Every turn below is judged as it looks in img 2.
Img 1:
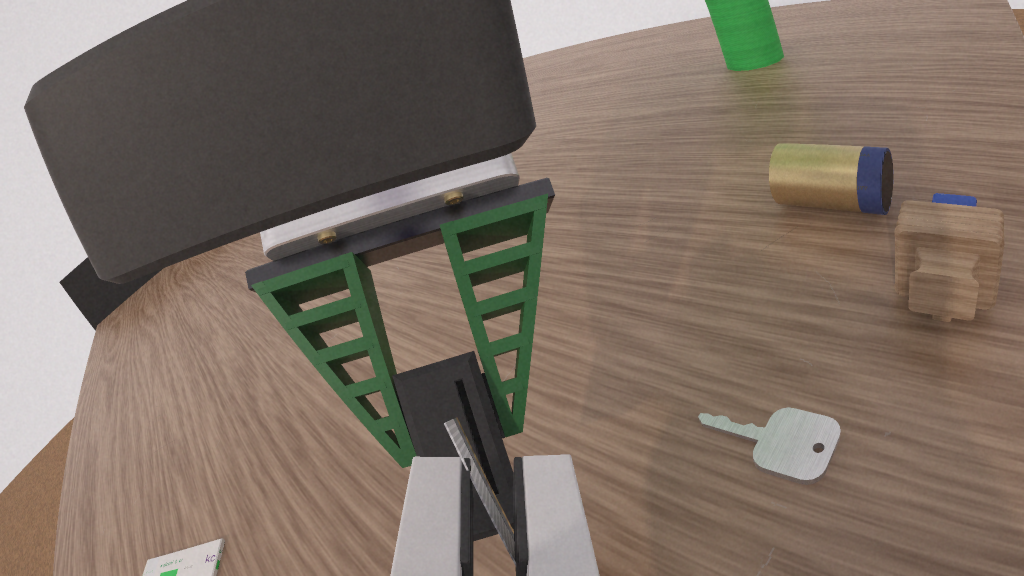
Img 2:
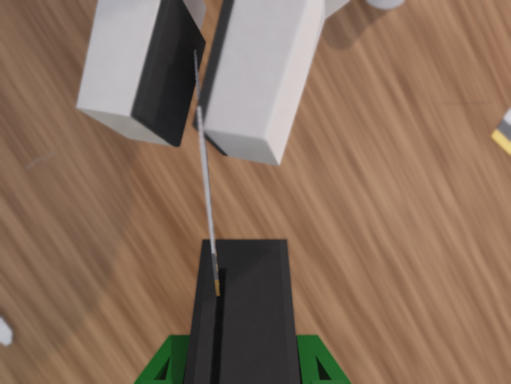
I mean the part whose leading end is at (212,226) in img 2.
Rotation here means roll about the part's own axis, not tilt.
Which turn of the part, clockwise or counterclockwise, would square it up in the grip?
clockwise

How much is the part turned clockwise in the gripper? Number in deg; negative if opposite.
-25
